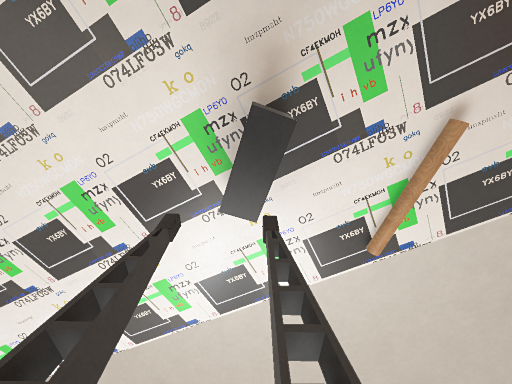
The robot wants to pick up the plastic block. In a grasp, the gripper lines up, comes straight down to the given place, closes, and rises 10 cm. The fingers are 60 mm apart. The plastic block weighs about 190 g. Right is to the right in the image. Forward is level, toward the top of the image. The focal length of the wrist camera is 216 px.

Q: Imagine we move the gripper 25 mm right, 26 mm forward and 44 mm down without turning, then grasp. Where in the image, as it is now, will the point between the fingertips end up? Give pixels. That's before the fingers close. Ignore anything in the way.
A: (255, 167)

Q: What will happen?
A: It's held firmly, and lifts cleanly.

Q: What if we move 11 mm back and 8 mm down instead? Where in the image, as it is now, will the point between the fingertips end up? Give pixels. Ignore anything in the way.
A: (224, 226)

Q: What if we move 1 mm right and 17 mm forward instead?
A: (222, 200)

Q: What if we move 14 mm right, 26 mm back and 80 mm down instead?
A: (245, 202)

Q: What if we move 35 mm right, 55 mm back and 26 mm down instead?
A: (266, 255)
